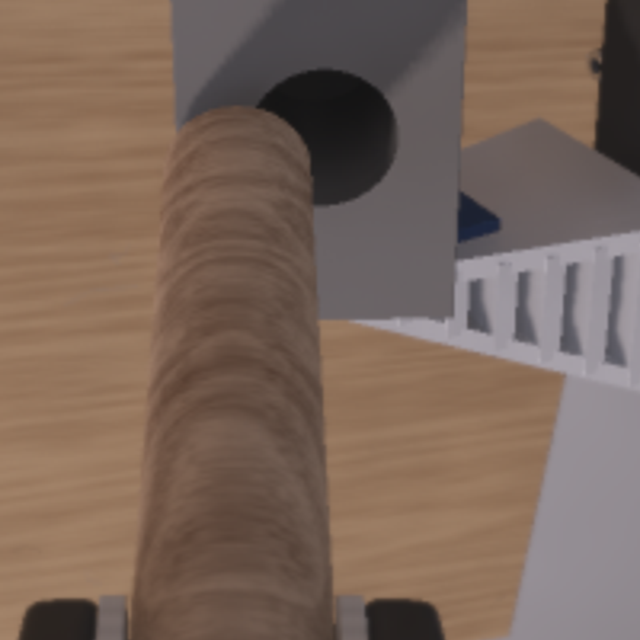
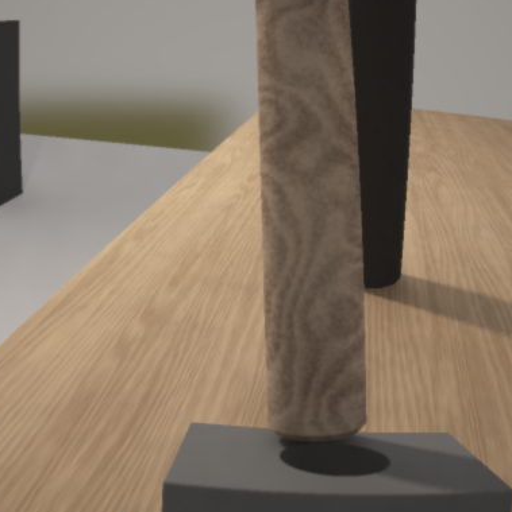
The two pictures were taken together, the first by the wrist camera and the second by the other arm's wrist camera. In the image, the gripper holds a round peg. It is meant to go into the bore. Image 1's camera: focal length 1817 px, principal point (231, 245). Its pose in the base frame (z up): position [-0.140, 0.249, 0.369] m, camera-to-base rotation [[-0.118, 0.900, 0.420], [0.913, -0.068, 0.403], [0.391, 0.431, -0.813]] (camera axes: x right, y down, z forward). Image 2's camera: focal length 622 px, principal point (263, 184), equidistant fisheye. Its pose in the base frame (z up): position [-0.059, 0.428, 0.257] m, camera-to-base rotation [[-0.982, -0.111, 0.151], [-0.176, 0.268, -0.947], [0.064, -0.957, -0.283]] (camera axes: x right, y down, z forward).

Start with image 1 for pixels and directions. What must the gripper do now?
Swing the round peg's back end 5.6° closer to the camera, pivoting on its tip. Shift the round peg 10 mm right and 2 mm closer to the camera. Then slide it straight in.
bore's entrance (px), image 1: (323, 138)
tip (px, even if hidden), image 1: (237, 164)
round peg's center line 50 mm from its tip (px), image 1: (234, 431)
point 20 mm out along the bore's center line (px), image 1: (329, 215)
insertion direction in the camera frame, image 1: [0.01, -0.48, 0.88]
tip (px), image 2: (317, 430)
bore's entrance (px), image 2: (335, 458)
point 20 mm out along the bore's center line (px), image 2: (344, 340)
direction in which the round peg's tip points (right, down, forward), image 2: [0.03, 0.99, -0.12]
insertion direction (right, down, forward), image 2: [-0.07, 0.99, -0.13]
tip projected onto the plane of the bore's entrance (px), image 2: (316, 440)
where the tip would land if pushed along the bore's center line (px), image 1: (237, 156)
